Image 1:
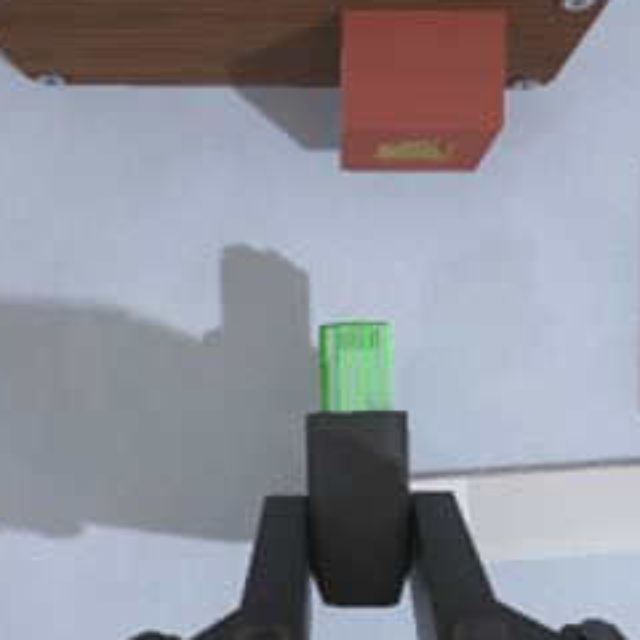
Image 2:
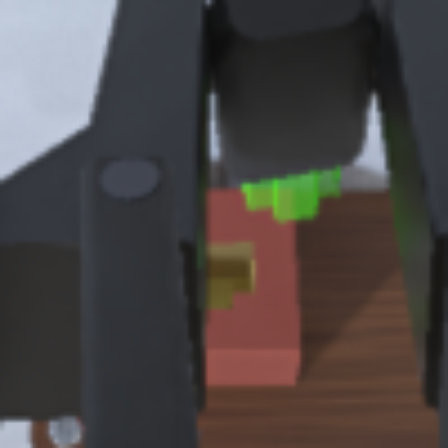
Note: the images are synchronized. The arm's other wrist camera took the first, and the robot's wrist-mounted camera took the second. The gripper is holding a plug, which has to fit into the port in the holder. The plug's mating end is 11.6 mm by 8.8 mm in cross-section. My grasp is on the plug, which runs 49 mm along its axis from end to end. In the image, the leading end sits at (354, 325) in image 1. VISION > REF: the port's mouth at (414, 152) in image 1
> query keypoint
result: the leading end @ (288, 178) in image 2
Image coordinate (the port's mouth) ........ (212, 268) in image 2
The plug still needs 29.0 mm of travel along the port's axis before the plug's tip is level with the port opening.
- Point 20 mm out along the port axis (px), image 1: (413, 271)
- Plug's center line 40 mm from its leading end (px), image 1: (360, 553)
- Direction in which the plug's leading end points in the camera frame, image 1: [-0.03, -1.00, -0.06]
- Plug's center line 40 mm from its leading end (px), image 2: (292, 33)
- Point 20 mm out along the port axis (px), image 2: (212, 217)
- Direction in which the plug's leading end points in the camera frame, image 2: [0.02, 0.57, 0.82]
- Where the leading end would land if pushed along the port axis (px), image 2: (279, 255)
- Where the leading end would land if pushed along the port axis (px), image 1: (356, 154)

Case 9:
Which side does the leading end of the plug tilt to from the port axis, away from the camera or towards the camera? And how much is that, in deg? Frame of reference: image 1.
0°

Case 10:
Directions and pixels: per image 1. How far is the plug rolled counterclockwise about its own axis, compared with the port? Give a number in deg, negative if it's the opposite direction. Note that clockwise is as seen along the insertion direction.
9

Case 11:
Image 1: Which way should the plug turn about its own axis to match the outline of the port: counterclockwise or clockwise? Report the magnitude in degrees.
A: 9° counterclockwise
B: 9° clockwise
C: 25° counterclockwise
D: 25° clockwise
B

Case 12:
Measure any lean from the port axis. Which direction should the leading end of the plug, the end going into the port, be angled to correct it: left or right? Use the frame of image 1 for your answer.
right

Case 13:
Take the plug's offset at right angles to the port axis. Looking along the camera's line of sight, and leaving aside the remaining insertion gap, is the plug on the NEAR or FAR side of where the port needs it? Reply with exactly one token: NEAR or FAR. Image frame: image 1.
FAR

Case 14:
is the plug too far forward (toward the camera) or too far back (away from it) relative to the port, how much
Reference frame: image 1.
too far back, 1.0 mm

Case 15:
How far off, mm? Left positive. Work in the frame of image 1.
9.9 mm

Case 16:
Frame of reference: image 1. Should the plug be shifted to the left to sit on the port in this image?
No

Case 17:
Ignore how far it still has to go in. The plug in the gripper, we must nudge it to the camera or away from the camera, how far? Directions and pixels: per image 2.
To the camera, 2.5 mm.

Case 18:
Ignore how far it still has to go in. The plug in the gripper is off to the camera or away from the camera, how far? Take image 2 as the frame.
Away from the camera, 2.5 mm.
